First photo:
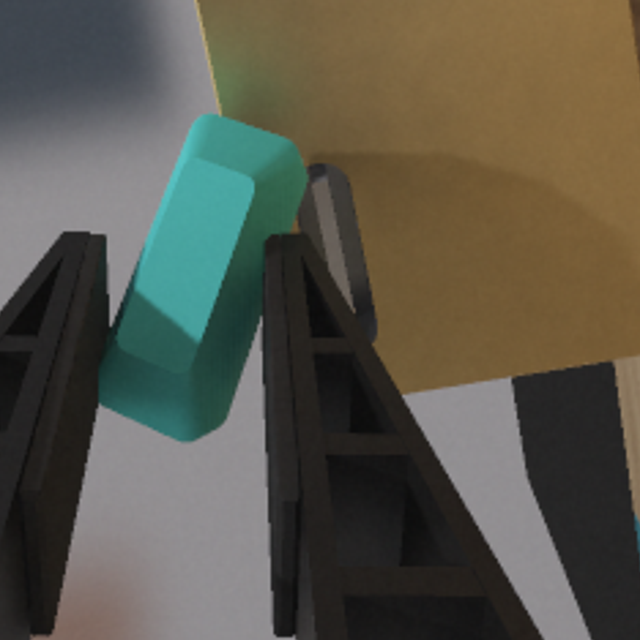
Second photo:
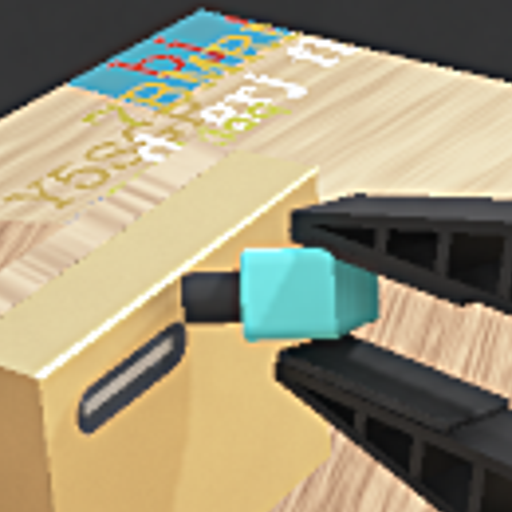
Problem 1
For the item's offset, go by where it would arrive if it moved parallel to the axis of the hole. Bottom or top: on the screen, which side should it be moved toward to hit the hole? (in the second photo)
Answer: bottom
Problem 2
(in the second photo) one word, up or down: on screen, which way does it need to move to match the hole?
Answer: down
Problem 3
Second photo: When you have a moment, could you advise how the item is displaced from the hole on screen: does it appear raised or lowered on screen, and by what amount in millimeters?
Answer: Raised, 13.0 mm
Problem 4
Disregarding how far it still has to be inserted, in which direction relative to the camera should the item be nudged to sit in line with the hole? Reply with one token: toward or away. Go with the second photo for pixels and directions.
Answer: away
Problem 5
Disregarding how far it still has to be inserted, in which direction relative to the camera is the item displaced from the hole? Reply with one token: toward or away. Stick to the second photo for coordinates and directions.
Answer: toward
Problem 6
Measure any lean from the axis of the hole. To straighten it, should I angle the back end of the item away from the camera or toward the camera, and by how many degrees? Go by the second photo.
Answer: Toward the camera, 27 degrees
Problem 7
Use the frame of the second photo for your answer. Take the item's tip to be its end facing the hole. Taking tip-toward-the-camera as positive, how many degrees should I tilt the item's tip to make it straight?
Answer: -27 degrees
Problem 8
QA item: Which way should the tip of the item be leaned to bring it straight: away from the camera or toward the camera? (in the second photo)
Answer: The tip should be leaned 27° away from the camera.
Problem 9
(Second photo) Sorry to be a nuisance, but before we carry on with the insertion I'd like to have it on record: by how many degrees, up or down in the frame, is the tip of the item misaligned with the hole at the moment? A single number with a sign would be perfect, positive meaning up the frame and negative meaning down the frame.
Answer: -19°
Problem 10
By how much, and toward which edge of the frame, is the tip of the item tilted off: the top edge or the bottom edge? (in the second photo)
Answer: 19° toward the bottom edge
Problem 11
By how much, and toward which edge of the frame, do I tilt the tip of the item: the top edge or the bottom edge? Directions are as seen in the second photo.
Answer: 19° toward the top edge
